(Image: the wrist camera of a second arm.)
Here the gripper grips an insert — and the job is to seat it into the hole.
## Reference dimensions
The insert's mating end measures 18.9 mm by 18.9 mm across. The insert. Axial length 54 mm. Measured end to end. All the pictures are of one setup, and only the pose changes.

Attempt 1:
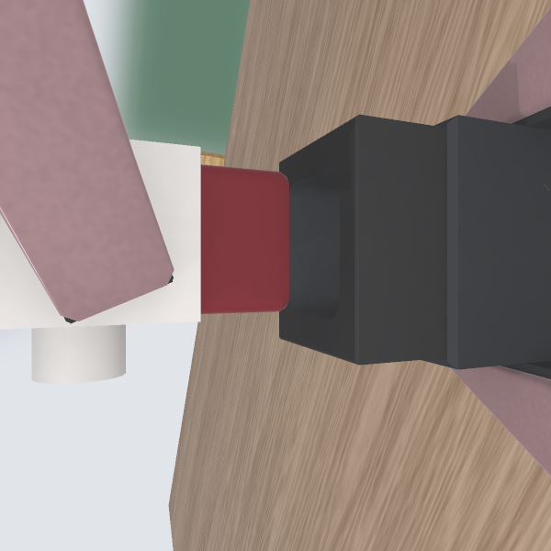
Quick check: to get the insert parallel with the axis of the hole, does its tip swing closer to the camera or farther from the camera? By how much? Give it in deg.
0°
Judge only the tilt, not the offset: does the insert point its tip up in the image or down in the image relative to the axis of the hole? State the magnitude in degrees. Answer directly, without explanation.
0°
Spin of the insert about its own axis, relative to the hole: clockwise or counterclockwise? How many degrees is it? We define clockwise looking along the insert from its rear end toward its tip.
0°
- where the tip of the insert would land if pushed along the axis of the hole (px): [310, 245]
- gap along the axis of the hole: 7 mm

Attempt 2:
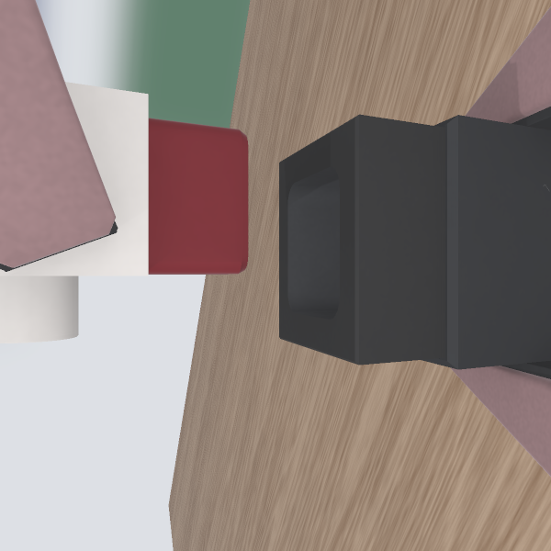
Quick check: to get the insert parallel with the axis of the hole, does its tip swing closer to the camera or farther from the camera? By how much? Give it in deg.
1° closer
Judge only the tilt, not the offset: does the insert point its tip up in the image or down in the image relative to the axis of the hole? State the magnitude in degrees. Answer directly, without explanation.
0°
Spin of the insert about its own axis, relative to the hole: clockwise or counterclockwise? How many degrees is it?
0°
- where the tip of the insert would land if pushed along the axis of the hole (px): [309, 212]
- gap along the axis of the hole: 12 mm

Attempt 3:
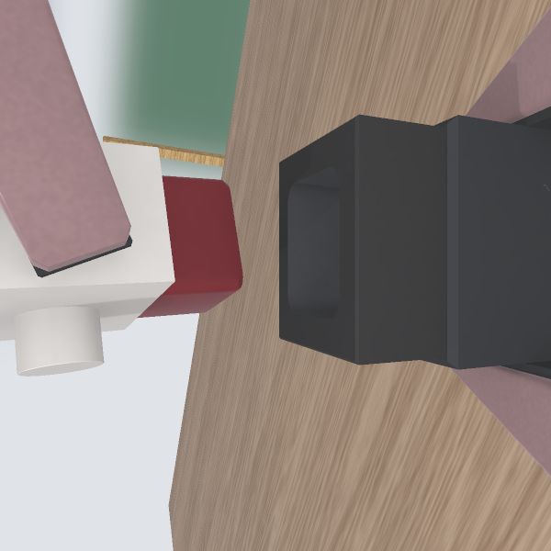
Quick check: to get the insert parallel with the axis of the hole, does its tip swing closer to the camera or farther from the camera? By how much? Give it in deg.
9° closer
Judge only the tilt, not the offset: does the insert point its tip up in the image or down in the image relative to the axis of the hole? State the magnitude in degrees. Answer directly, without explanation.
2° up
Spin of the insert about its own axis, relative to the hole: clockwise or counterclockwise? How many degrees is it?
16° counterclockwise
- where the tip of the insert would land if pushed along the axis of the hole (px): [276, 250]
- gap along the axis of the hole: 11 mm

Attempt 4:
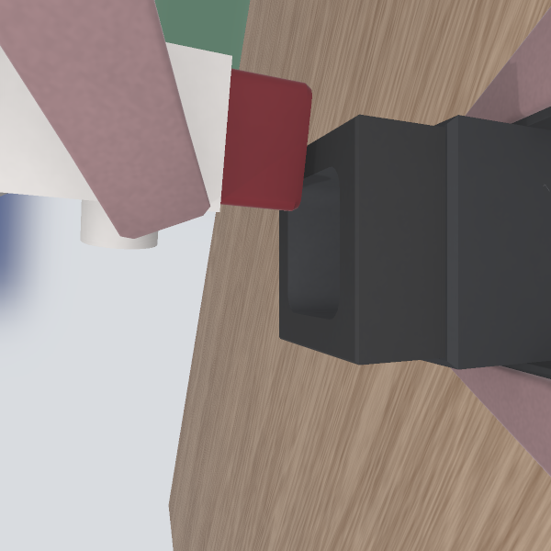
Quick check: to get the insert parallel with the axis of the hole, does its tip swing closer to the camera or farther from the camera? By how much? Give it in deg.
4° farther
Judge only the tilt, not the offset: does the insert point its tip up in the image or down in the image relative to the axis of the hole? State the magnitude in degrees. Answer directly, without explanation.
2° down
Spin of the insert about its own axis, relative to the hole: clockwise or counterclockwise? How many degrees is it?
13° clockwise
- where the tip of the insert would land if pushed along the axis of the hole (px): [296, 149]
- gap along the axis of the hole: 1 mm

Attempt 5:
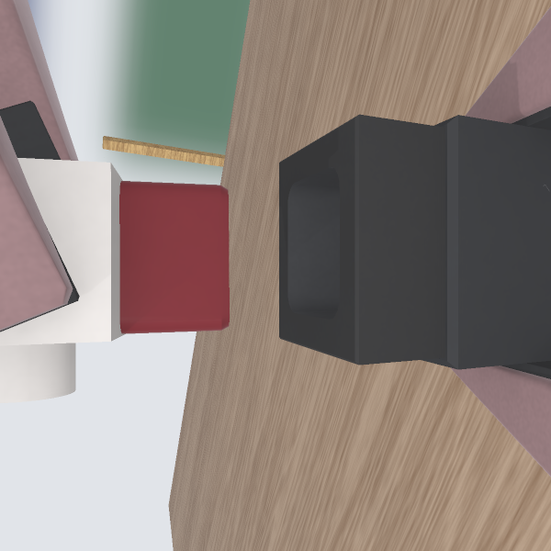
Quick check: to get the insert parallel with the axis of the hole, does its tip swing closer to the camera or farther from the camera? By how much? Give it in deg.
10° farther
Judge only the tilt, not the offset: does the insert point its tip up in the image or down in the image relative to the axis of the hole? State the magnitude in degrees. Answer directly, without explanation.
1° up
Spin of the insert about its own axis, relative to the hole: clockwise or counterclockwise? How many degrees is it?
2° counterclockwise
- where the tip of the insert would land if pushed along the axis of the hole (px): [309, 262]
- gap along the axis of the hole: 13 mm

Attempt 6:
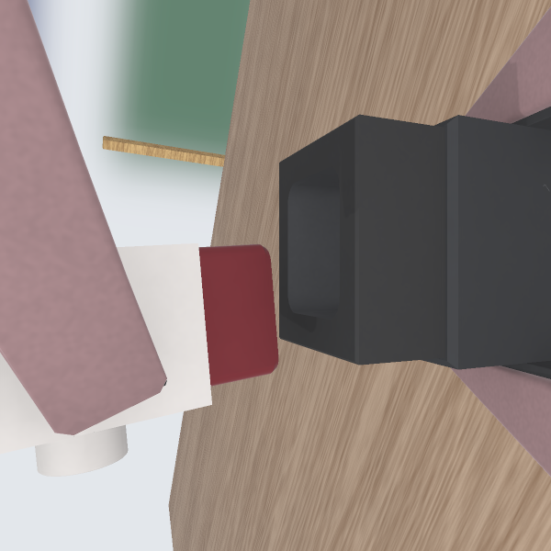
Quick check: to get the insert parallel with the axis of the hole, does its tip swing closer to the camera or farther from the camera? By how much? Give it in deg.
9° closer
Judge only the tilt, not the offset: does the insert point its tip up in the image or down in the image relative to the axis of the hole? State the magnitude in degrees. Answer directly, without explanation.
5° up
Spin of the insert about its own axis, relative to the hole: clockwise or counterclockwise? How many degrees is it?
0°
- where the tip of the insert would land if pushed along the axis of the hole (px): [297, 305]
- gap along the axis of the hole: 8 mm

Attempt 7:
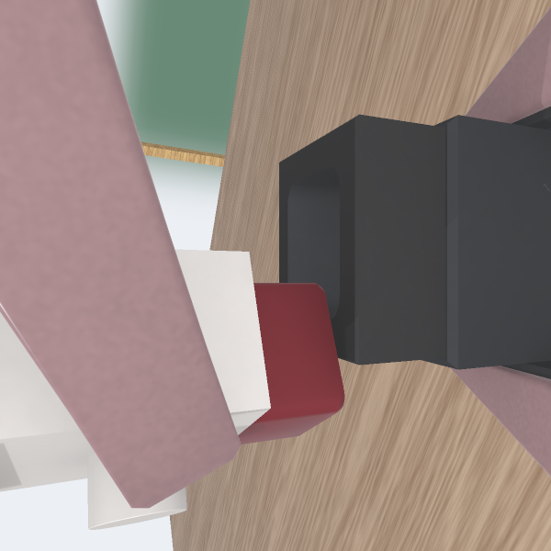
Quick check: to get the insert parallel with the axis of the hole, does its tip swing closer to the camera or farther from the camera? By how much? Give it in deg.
2° closer
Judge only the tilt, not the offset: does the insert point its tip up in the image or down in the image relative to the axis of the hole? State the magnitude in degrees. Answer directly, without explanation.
0°
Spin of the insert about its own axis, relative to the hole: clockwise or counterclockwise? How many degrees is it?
26° counterclockwise
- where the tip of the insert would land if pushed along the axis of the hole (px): [314, 361]
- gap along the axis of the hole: 1 mm

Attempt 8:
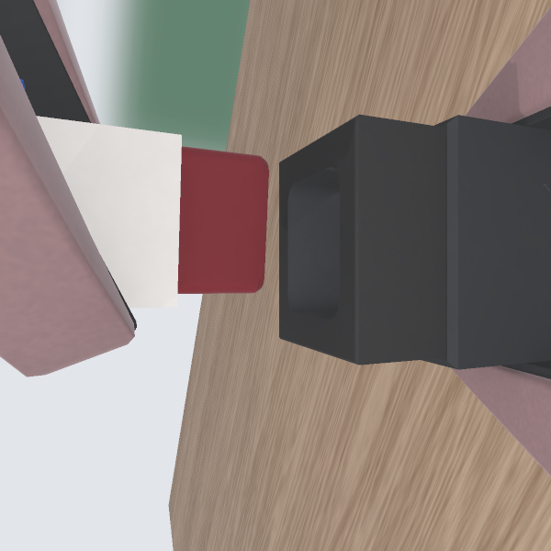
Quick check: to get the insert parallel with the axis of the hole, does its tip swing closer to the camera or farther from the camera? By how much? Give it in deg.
3° closer
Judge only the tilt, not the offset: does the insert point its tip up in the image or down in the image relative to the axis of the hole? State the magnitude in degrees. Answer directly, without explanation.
1° down
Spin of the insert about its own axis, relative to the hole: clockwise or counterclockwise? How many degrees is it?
6° clockwise
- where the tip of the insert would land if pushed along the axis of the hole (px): [304, 226]
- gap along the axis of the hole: 9 mm
